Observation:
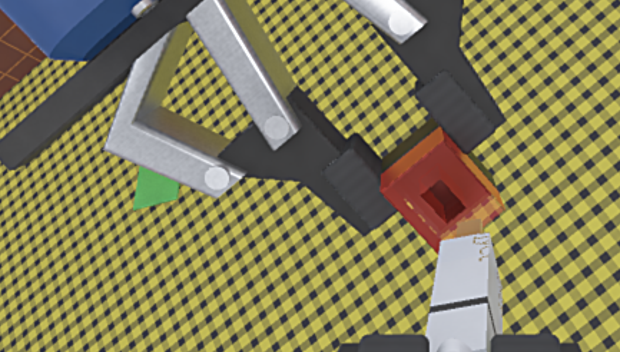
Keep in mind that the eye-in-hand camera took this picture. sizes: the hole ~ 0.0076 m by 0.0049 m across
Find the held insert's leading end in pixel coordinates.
(473, 237)

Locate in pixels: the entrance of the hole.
(443, 201)

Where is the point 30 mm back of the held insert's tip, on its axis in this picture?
(467, 330)

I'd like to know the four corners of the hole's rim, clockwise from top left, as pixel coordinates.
(420, 195), (440, 178), (466, 208), (446, 224)

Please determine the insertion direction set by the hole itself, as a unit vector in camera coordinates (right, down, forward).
[-0.09, -0.24, 0.97]

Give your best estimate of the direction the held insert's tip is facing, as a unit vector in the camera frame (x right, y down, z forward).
[0.03, -0.30, 0.95]

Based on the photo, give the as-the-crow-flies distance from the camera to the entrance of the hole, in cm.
14.9 cm

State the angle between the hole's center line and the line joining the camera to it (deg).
20°

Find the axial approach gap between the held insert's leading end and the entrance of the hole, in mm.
12.7 mm

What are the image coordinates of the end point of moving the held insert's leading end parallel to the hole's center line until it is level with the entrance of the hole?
(467, 211)

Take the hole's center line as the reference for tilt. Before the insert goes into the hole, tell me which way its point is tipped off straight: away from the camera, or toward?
Toward

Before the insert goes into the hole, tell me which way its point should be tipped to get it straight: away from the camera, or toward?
Away

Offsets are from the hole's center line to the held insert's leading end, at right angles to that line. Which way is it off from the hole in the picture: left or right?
Right

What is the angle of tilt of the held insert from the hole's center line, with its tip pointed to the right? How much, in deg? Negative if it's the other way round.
+8

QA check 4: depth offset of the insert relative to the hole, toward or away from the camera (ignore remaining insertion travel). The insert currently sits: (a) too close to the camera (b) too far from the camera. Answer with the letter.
b

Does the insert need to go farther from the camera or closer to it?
Closer to the camera, by 3.0 mm.

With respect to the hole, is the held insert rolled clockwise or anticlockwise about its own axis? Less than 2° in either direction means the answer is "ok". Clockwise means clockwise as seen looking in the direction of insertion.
Clockwise

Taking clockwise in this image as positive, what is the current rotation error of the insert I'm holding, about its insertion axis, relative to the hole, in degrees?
+27°
